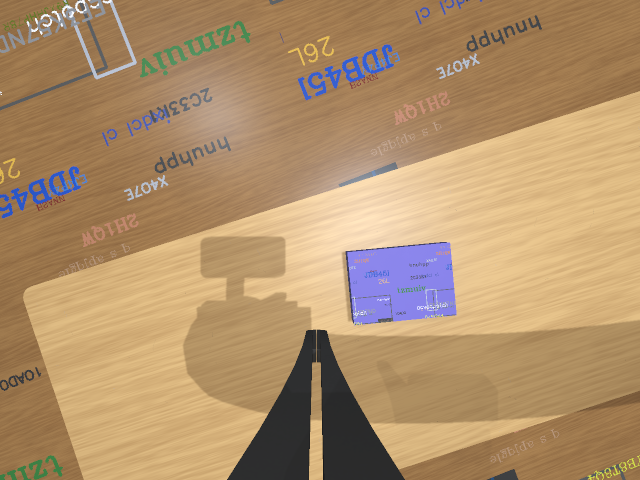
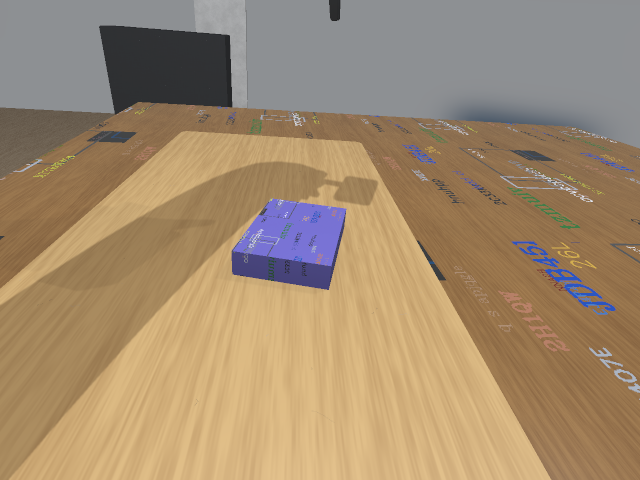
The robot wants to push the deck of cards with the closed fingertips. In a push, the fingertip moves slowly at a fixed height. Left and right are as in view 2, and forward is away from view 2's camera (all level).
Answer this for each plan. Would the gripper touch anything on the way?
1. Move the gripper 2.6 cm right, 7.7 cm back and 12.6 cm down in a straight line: No
